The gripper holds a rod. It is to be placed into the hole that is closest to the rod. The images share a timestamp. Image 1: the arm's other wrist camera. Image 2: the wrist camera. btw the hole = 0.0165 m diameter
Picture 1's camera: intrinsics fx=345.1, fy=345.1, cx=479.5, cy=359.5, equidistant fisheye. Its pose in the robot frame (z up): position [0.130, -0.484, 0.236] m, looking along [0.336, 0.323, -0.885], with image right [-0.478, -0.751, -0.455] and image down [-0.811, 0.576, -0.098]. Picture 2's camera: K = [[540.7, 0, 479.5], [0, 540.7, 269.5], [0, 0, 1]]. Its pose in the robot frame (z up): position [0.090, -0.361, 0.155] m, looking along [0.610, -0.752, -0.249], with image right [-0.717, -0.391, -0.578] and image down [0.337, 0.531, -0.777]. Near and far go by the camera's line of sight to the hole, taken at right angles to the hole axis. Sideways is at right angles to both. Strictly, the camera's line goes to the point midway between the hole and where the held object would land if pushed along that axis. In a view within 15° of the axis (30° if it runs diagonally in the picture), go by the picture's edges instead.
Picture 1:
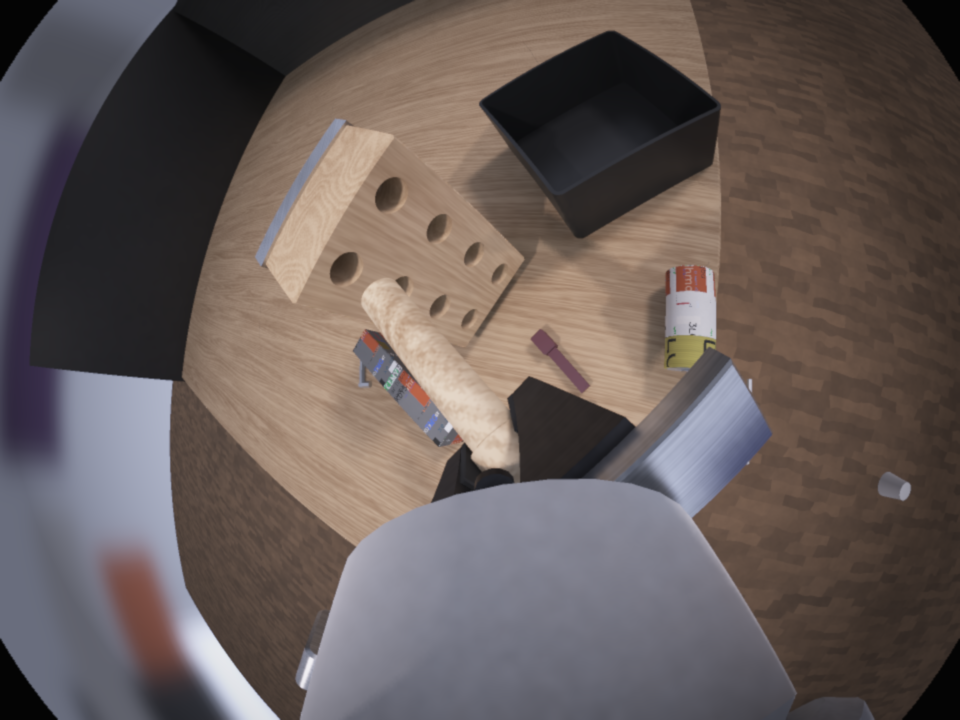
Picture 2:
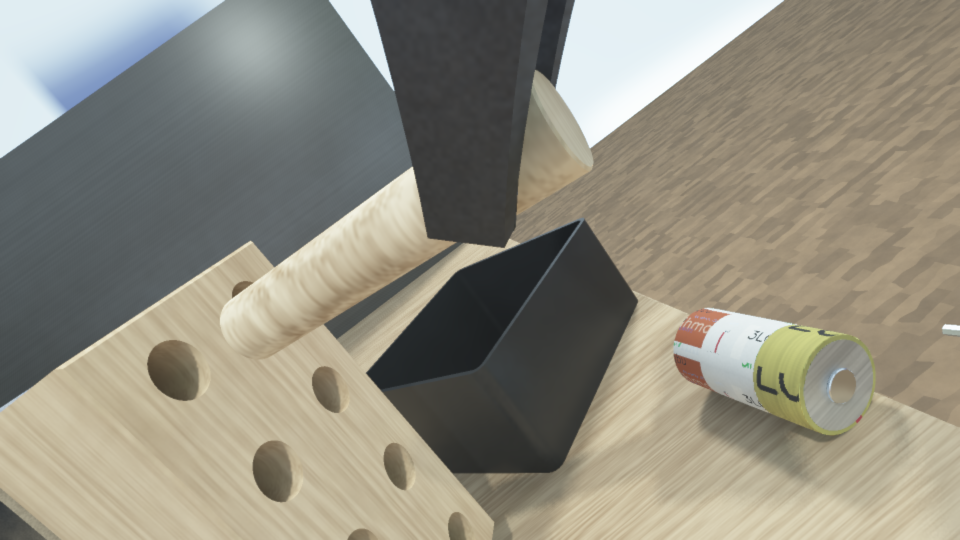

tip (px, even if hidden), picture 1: (377, 292)
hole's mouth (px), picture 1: (346, 269)
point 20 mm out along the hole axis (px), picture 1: (370, 290)
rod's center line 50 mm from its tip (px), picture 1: (452, 385)
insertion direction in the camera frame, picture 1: [-0.70, -0.57, 0.42]
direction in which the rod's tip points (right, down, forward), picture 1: [-0.62, -0.68, 0.40]
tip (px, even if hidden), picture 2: (247, 330)
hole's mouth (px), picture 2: (180, 369)
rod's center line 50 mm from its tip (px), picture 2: (397, 230)
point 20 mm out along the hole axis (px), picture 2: (233, 333)
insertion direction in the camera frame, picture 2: [-0.81, 0.49, 0.33]
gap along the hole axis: 23 mm
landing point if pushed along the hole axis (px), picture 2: (187, 372)
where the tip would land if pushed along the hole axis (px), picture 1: (350, 268)
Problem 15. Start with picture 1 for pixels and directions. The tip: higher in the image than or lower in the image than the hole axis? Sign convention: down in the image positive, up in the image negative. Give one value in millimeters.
-1
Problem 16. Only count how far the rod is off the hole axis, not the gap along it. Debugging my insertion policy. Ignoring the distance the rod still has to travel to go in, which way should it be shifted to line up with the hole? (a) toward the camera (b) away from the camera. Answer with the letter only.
a
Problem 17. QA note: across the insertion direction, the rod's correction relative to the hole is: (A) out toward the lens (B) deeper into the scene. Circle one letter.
A
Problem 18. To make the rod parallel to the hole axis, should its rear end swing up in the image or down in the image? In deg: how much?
up, 8 deg
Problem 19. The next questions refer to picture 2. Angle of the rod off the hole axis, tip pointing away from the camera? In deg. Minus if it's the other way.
8
